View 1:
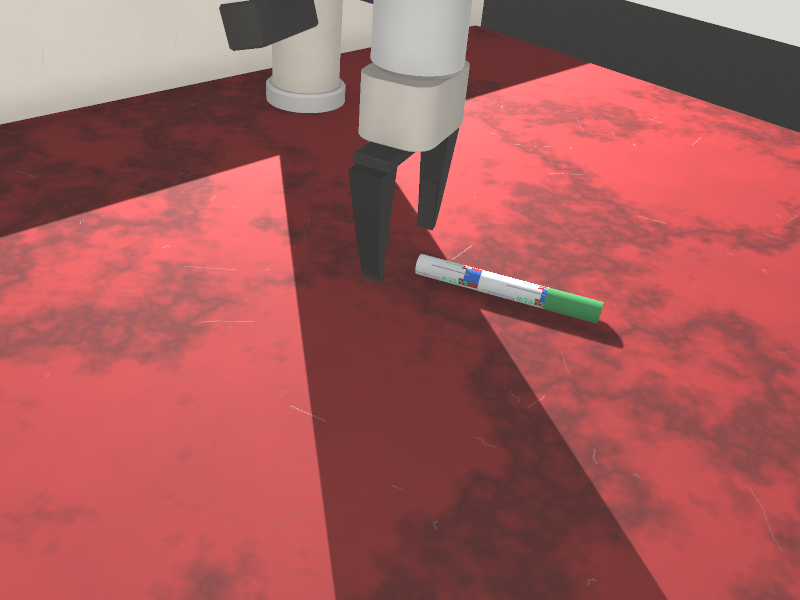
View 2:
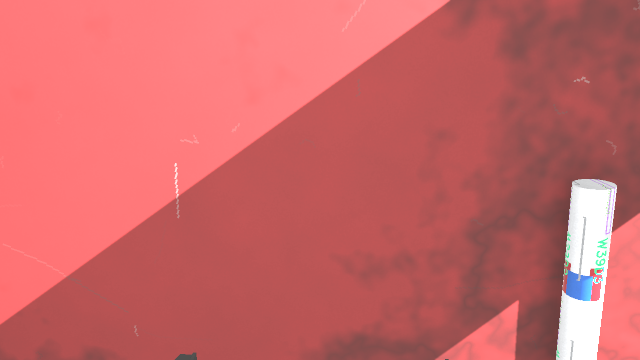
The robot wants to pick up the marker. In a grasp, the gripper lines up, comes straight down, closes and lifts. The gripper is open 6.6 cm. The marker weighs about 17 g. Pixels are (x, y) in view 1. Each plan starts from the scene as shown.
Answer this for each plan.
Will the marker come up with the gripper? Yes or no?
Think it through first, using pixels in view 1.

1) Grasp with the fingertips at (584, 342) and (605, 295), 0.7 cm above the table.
Way in: clear.
The fingers overlap it by 0.9 cm from their tips.
Width at the pads: 1.5 cm
Once gripped, the pads press on it head-on.
Weight: about 17 g
Center of mass: (507, 287), 6.7 cm horizontally from the middle of where it's gripped
The pads can hold that.
Answer: Yes

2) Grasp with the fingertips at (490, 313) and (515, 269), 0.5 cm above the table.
Way in: clear.
The fingers overlap it by 1.1 cm from their tips.
Width at the pads: 1.5 cm
Once gripped, the pads press on it head-on.
Weight: about 17 g
Center of mass: (507, 287), 0.2 cm horizontally from the middle of where it's gripped
The pads can hold that.
Answer: Yes

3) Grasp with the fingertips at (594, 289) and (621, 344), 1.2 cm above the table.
Way in: clear.
The fingers overlap it by 0.5 cm from their tips.
They meet a corner or a slope.
That's too steep for friction to hold.
Answer: No

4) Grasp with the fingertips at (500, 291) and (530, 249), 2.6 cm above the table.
Way in: clear.
Between the pads: nothing. They close 0.9 cm short of it.
Answer: No

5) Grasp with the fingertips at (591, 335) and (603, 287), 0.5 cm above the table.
Way in: clear.
The fingers overlap it by 1.1 cm from their tips.
Width at the pads: 1.6 cm
Once gripped, the pads press on it head-on.
Weight: about 17 g
Center of mass: (507, 287), 6.7 cm horizontally from the middle of where it's gripped
The pads can hold that.
Answer: Yes

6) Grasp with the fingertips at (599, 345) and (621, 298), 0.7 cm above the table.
Way in: clear.
Between the pads: nothing. They close 0.2 cm to the side of it.
Answer: No
